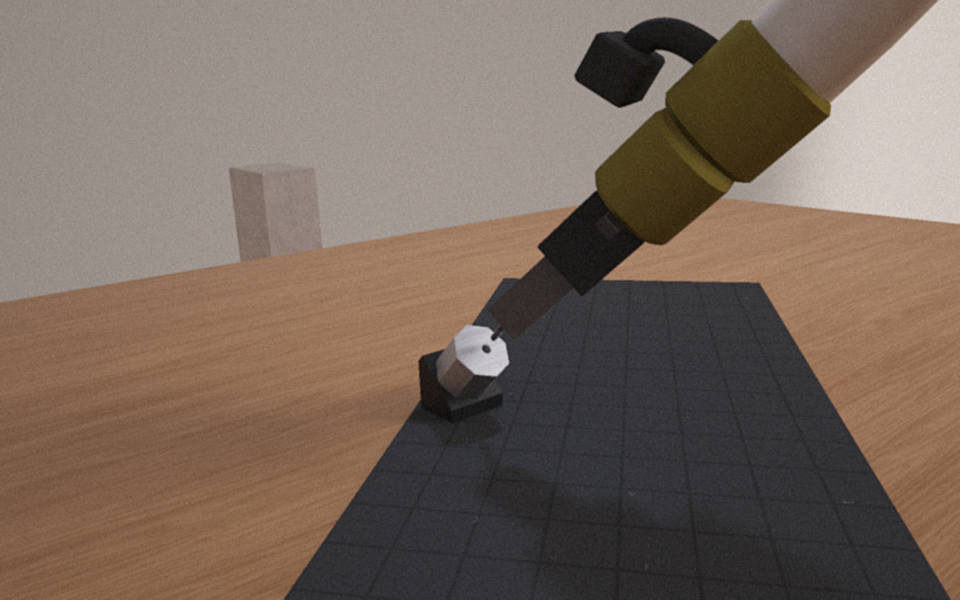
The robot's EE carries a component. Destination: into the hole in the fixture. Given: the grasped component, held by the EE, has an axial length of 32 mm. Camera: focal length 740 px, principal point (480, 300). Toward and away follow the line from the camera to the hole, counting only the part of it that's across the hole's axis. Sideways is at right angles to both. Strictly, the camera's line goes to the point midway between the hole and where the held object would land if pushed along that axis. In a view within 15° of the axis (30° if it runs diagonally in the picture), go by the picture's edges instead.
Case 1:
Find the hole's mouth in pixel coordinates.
(486, 348)

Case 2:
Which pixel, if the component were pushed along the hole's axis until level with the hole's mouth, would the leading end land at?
(485, 348)

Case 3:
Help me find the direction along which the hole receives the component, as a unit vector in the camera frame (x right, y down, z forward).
[-0.41, 0.56, 0.72]

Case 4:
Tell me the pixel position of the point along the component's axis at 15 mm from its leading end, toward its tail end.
(500, 329)

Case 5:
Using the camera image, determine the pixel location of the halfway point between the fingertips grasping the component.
(505, 320)

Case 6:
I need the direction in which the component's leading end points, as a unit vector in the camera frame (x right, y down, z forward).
[-0.25, 0.38, 0.89]

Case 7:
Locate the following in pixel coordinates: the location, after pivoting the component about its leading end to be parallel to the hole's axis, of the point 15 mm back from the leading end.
(504, 324)

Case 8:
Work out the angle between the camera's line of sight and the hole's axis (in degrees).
41 degrees

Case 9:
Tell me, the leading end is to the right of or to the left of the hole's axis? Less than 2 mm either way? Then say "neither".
neither

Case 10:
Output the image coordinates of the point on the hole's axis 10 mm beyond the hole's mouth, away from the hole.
(493, 339)

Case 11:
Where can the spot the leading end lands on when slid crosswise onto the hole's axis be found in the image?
(494, 339)

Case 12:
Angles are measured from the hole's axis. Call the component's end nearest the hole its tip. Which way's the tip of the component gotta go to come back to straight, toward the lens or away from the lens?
Toward

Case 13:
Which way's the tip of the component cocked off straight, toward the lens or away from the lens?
Away

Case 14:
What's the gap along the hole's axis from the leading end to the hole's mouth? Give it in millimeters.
10.8 mm

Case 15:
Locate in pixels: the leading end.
(493, 338)
